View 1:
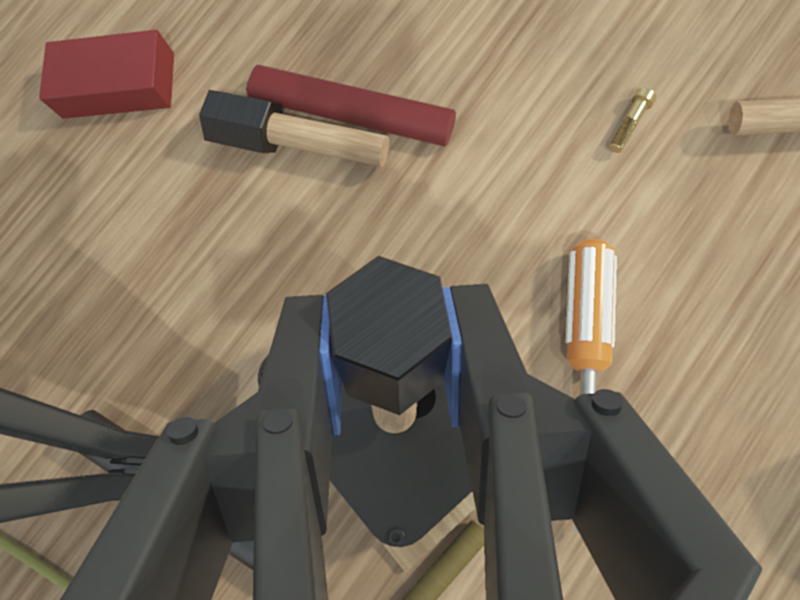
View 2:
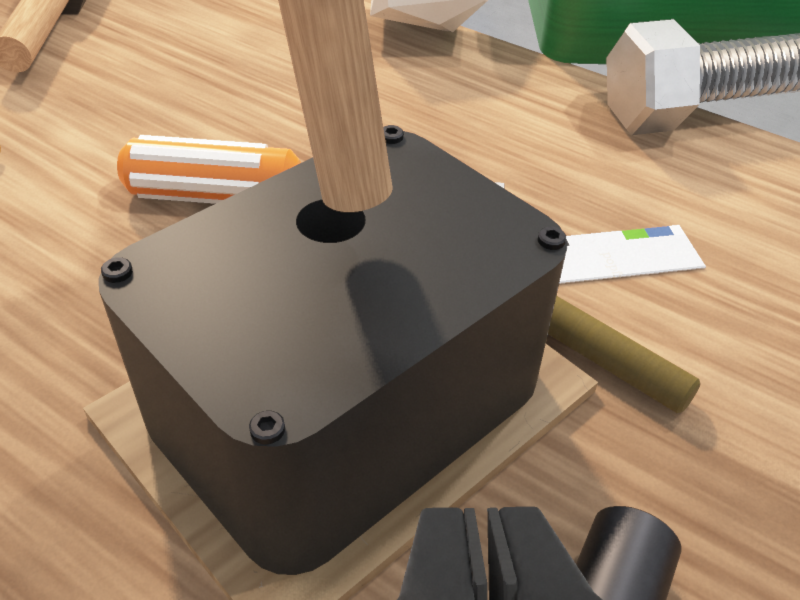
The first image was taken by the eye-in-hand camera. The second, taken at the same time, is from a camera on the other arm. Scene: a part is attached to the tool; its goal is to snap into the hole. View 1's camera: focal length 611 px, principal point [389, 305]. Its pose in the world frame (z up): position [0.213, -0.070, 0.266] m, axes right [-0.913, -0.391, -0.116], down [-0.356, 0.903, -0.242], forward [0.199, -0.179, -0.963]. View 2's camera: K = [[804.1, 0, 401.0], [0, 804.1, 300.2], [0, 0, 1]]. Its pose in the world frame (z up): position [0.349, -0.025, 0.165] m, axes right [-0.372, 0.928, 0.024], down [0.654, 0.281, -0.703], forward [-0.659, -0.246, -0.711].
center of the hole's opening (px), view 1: [414, 397]
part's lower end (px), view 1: [394, 411]
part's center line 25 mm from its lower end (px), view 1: [393, 391]
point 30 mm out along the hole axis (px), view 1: [407, 386]
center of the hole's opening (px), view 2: [330, 220]
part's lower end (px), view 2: [357, 191]
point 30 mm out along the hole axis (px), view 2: [324, 89]
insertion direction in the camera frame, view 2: [-0.02, 0.70, 0.71]
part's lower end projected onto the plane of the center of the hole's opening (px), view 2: [358, 238]
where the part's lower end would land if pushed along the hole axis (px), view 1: [398, 414]
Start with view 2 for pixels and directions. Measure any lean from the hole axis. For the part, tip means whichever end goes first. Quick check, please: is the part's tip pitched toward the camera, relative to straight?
Yes
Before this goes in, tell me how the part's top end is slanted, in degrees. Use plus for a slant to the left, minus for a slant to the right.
+8°
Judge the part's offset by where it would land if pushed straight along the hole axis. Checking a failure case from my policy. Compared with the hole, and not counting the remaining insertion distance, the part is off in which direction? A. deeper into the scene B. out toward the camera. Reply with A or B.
B
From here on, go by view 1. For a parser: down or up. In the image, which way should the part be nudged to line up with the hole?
up
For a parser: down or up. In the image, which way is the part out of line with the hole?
down
